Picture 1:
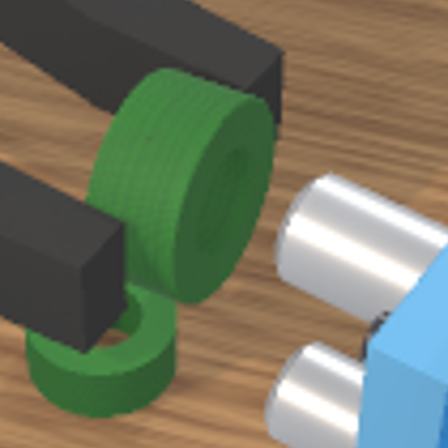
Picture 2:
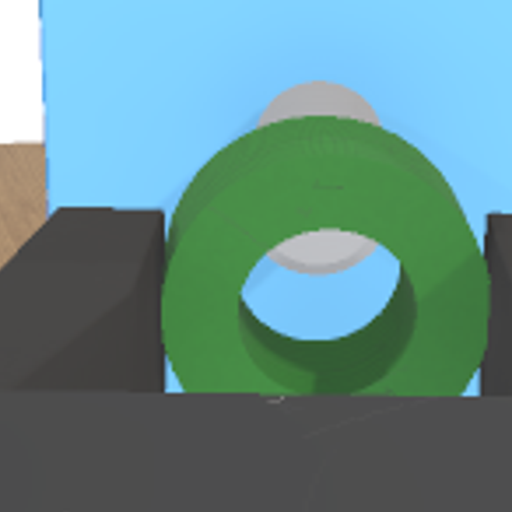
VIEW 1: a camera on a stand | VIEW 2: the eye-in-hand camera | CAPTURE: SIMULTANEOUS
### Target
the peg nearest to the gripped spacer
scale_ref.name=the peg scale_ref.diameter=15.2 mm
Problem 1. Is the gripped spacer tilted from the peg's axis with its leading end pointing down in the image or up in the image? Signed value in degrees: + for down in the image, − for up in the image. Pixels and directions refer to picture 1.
-6
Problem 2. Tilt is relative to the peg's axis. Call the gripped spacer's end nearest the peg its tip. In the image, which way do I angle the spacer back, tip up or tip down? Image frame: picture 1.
Tip down
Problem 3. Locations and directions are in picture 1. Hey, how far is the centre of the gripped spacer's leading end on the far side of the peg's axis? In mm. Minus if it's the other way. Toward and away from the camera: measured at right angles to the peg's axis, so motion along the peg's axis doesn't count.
2.0
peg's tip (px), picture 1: [299, 222]
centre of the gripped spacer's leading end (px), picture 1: [225, 203]
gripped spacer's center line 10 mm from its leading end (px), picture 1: [159, 179]
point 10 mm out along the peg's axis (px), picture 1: [234, 191]
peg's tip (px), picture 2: [317, 206]
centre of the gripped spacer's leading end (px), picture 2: [317, 264]
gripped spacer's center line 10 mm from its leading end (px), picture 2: [325, 302]
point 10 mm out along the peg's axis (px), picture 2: [316, 232]
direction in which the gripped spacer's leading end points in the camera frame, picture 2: [-0.07, -0.38, 0.92]
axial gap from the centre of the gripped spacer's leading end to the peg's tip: 11.1 mm
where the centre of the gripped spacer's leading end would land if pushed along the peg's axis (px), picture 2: [318, 233]
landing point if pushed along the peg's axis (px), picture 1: [297, 237]
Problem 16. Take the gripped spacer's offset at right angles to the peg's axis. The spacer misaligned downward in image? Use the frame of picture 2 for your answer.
Yes
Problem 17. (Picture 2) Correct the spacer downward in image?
No
